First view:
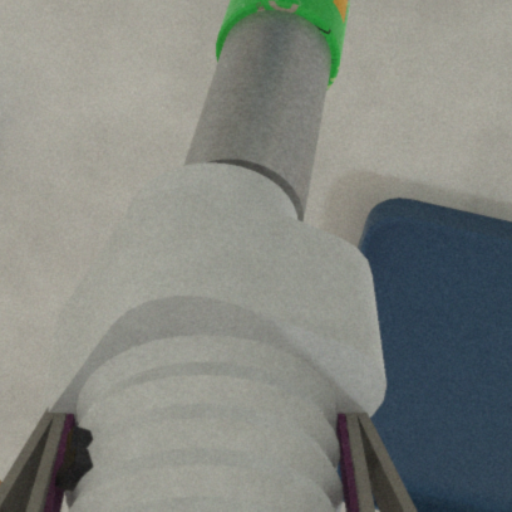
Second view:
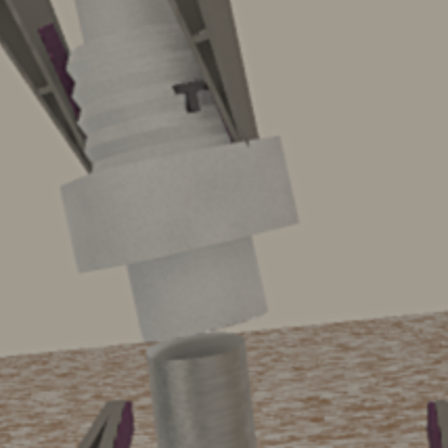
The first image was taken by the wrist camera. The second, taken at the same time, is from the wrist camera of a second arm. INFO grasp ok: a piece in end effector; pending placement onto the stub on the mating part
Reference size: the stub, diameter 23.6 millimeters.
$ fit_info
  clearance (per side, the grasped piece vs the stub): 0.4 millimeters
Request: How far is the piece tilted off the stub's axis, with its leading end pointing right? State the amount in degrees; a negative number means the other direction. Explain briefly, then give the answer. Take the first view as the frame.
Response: Leading end at (211, 226)
50 mm back along its center line: (205, 481)
If it were straight, that would be at (144, 467)
The difference has a component of 61.9 px right
At about 7.21 px/mm, that's 61.9 / 7.21 = 8.6 mm
Its back end leans asin(8.6 / 50) = 10° that way, so its leading end points left
=> -10

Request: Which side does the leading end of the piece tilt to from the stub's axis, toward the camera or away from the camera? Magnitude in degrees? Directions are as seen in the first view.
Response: 1 deg toward
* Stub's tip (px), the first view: (238, 211)
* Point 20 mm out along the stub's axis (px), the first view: (217, 290)
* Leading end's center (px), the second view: (206, 325)
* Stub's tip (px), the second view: (195, 345)
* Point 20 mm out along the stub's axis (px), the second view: (186, 262)
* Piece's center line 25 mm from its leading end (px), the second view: (183, 222)
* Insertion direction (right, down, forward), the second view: [0.10, 0.99, 0.08]
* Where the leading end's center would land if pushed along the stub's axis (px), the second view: (208, 346)
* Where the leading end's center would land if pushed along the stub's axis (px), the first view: (217, 208)

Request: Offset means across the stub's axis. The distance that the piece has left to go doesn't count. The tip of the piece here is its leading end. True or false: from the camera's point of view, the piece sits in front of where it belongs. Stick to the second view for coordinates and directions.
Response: True

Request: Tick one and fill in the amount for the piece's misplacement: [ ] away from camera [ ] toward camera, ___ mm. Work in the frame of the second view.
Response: Toward camera, 2.4 mm
